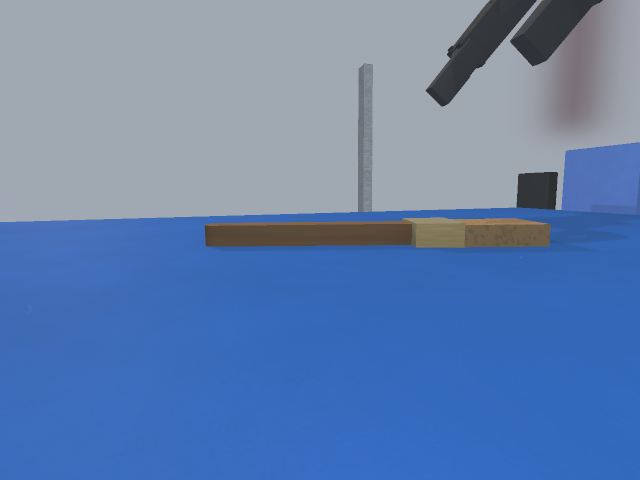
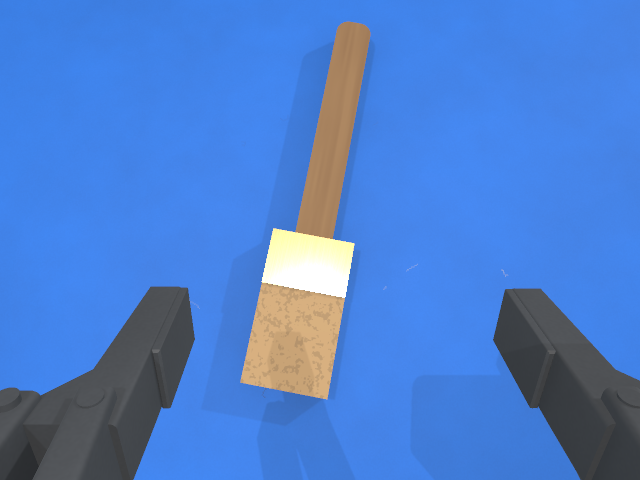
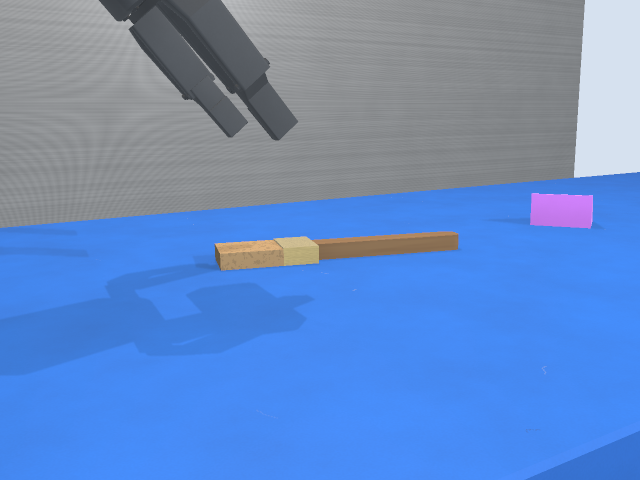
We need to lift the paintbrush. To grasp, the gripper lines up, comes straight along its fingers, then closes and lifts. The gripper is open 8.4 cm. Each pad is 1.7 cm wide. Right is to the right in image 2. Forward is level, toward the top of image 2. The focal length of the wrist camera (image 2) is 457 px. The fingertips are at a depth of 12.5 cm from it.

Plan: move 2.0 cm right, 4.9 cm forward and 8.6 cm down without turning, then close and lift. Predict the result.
A finger hits the paintbrush on the way in.
